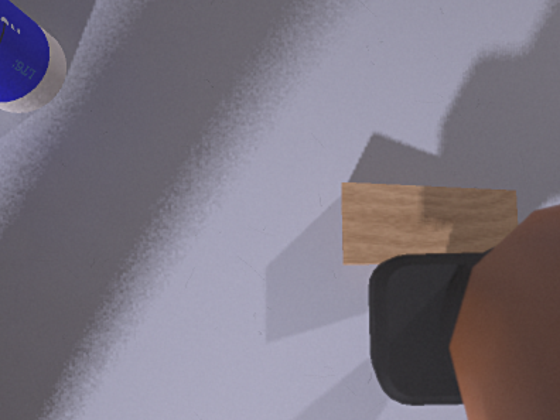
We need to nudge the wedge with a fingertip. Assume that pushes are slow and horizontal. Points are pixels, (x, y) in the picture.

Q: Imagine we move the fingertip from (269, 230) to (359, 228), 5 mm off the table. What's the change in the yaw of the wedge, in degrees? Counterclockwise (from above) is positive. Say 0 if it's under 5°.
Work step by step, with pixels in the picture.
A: In the picture, it goes mostly right.
The center of mass is at (407, 226).
The push's line passes through the center of mass.
Pushing right, through the center of mass, slides it with almost no turn.
Answer: 0
